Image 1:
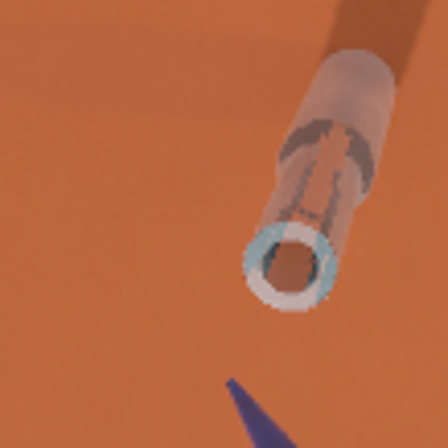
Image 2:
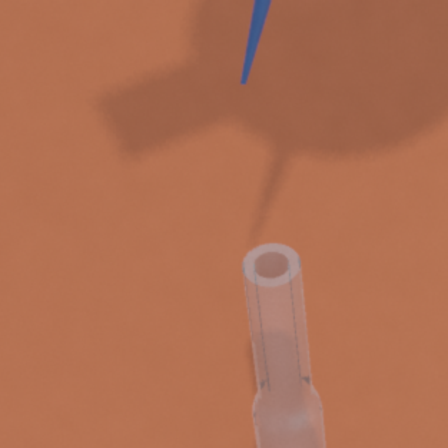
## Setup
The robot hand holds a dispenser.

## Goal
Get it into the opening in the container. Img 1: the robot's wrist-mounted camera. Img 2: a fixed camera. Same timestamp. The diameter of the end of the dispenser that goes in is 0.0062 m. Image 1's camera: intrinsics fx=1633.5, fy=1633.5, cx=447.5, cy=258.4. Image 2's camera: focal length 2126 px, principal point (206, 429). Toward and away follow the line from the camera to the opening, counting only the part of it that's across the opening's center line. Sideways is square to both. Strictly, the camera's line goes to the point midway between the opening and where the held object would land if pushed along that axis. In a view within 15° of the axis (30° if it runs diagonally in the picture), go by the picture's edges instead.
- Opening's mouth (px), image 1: (290, 266)
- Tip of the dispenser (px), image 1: (232, 384)
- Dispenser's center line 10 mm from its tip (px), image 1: (251, 413)
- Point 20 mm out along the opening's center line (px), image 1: (272, 315)
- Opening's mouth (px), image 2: (271, 264)
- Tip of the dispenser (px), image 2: (243, 83)
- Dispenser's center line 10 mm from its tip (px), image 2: (253, 42)
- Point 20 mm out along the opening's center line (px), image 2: (264, 204)
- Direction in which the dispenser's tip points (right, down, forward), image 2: [-0.19, 0.75, 0.63]
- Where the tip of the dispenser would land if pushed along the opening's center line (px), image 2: (262, 253)
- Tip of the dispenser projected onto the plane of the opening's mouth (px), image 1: (288, 239)
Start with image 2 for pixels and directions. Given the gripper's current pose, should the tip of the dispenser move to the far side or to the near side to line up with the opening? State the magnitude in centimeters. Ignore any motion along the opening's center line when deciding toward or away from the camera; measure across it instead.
Near side, 0.37 cm
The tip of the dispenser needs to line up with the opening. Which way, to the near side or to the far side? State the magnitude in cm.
Near side, 0.37 cm
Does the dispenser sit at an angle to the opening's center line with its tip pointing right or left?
Left
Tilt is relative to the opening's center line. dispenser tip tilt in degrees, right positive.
-17.3
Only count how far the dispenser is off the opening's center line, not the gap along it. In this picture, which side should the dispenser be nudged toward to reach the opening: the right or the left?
It should be nudged toward the right.
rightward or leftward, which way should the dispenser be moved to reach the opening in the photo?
rightward
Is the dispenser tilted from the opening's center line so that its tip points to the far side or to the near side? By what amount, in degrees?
Near side, 11.3°
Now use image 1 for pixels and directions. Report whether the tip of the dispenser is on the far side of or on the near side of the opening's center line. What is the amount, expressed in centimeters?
Near side, 0.37 cm
